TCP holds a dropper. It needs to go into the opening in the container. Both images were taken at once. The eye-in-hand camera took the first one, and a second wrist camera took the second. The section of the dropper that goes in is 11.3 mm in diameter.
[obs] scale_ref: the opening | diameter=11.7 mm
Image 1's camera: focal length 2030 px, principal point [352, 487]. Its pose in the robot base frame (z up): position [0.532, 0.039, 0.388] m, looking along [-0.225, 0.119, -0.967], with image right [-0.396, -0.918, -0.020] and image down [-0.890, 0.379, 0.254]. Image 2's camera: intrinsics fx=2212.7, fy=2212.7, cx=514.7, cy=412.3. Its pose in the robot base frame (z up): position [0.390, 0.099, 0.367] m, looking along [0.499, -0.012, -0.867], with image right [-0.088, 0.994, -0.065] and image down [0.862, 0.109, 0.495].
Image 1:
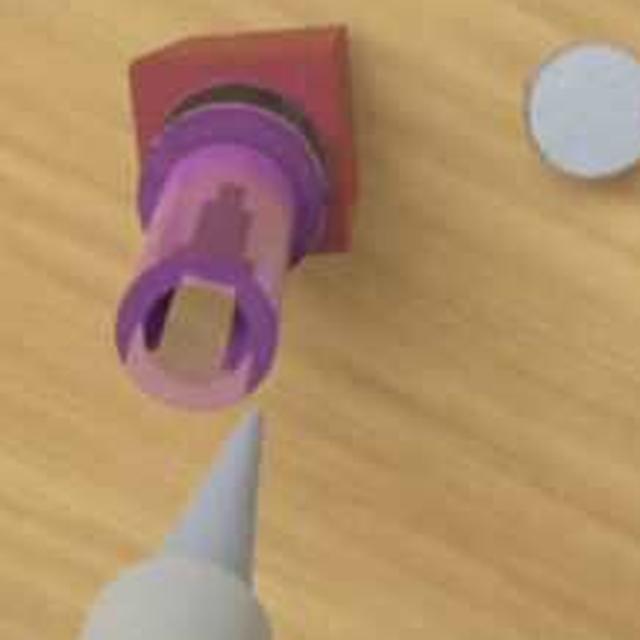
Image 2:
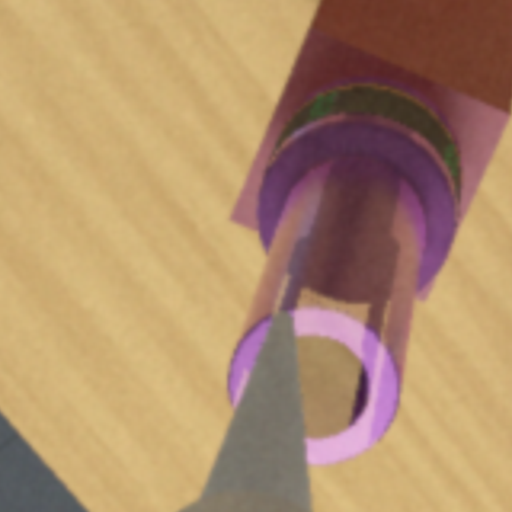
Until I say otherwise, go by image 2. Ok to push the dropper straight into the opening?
Not yet. Tilt the dropper's tail end 3 degrees left, pivoting on its tip. Move the dropper 0.5 cm right and 0.9 cm farther from the camera. Then slide it straight in.
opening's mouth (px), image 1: [195, 335]
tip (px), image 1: [253, 418]
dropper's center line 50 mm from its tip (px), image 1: [186, 621]
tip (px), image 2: [283, 321]
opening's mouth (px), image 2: [313, 387]
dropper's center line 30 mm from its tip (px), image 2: [264, 450]
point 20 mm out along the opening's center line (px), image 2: [294, 465]
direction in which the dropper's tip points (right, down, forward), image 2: [-0.04, -0.41, 0.91]
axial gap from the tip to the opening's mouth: 0.6 cm
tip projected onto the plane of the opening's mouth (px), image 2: [289, 300]
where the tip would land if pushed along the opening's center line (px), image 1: [256, 398]

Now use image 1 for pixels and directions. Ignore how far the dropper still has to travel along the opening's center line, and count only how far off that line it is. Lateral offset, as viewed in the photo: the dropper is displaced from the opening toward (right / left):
Right

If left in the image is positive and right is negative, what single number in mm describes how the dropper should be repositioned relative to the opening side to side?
+8 mm
